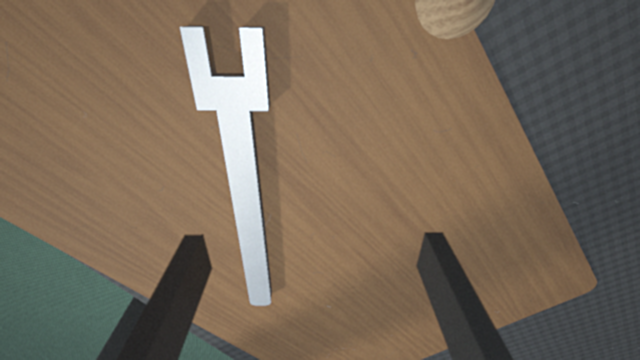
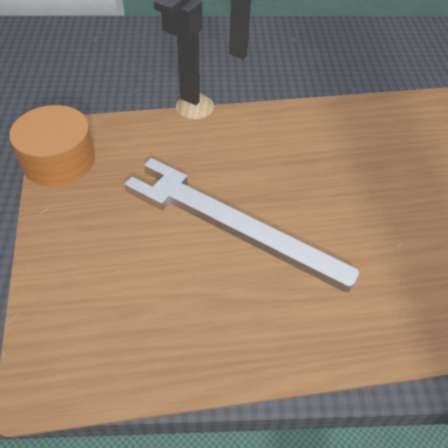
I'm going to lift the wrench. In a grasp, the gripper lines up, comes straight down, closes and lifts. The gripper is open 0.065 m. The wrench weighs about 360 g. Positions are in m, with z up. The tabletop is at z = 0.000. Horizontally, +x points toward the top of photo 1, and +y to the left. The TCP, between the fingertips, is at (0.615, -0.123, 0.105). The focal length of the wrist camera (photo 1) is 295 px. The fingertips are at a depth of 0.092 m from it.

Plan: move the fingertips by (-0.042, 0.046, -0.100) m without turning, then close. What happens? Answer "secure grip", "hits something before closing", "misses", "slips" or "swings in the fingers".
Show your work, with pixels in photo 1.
Open fingertips: (197, 187) and (294, 186)
Their height above the table: 0.005 m
Way in: clear.
The fingers overlap it by 0.006 m from their tips.
Width at the pads: 0.017 m
Once gripped, the pads press on it head-on.
Weight: about 360 g
Center of mass: (246, 189), 0.001 m horizontally from the middle of where it's gripped
The pads can hold that.
Answer: secure grip

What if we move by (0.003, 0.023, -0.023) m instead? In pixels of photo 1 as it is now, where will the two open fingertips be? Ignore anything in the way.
(163, 197) and (339, 196)

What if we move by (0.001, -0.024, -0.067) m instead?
(297, 150) and (425, 149)

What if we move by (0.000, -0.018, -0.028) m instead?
(277, 196) and (442, 194)

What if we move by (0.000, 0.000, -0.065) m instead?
(248, 153) and (379, 153)
